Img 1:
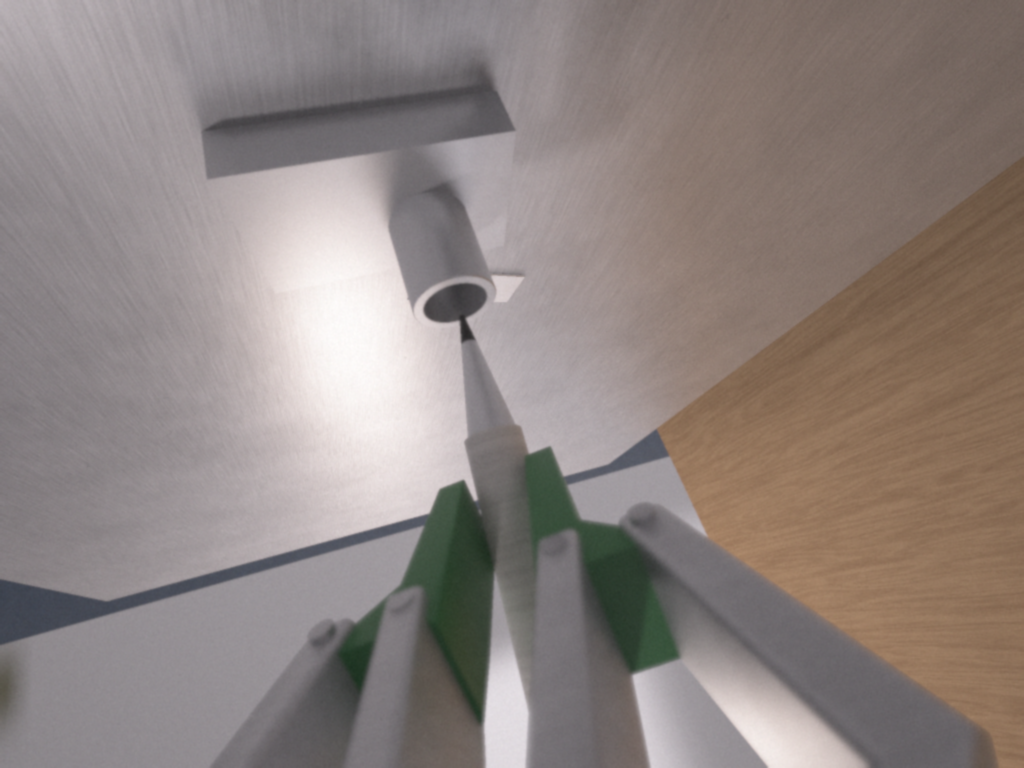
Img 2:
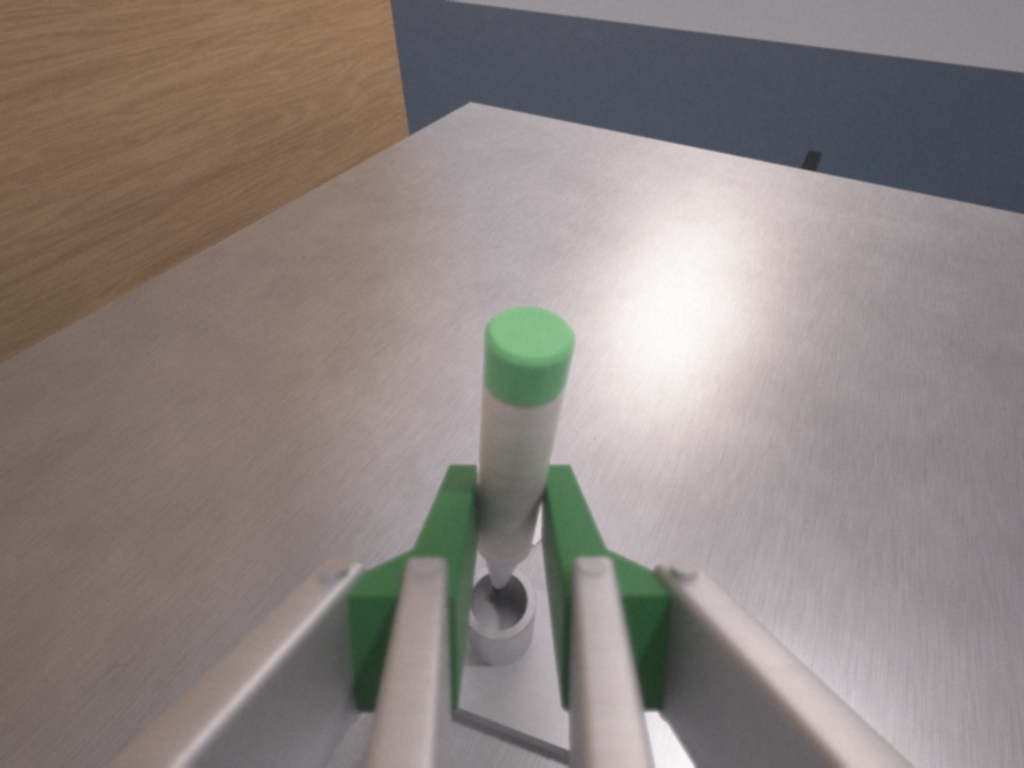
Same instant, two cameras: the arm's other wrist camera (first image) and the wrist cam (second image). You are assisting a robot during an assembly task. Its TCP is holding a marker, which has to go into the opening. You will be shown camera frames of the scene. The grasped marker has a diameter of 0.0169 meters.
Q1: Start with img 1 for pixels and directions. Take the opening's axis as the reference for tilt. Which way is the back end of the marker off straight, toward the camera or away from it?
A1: Away from the camera, by 2°.
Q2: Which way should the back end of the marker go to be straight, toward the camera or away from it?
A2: Toward the camera, by 2°.
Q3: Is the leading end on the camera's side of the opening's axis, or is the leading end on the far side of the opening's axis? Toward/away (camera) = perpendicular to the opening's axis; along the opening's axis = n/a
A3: Far side
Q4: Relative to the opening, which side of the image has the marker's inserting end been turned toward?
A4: Right
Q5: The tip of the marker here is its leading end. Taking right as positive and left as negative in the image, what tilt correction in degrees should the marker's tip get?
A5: -4°
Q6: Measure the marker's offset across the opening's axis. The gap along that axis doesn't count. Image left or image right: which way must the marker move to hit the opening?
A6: Image left
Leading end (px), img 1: (461, 316)
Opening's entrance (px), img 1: (455, 303)
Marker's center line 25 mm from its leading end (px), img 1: (480, 388)
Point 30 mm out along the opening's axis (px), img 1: (483, 387)
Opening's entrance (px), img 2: (499, 599)
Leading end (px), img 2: (497, 592)
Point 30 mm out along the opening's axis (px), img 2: (497, 565)
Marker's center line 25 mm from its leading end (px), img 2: (501, 561)
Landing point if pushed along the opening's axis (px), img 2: (497, 597)
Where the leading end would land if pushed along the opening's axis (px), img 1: (457, 304)
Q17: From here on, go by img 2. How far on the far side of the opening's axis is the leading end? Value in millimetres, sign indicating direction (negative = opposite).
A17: 0.9
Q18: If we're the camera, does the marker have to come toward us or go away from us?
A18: toward us
